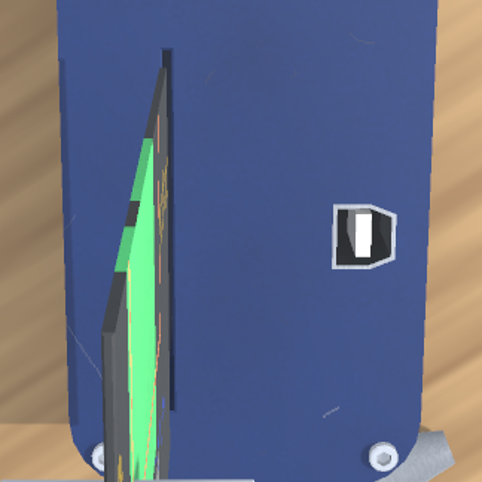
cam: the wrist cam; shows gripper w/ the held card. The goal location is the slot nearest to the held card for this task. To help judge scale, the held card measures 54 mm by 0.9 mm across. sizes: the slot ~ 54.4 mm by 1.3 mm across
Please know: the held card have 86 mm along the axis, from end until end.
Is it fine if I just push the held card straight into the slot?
Yes. It's lined up and straight, so guide it straight in.
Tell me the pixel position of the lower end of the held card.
(165, 264)
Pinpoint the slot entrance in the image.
(168, 237)
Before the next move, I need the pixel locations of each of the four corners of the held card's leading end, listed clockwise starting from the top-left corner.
(159, 78), (166, 78), (170, 438), (163, 438)
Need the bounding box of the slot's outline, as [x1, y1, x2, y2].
[161, 57, 174, 405]
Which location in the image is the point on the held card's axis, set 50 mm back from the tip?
(144, 445)
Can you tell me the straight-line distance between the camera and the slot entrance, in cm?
18.2 cm
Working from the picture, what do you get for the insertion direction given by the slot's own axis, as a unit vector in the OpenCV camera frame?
[0.00, -0.23, 0.97]
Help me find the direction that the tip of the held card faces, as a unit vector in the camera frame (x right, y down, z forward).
[0.00, -0.24, 0.97]
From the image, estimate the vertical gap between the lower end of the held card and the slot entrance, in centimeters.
1.1 cm
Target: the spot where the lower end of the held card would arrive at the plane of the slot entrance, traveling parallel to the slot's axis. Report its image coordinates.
(168, 237)
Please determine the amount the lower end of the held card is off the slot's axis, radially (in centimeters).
0.0 cm
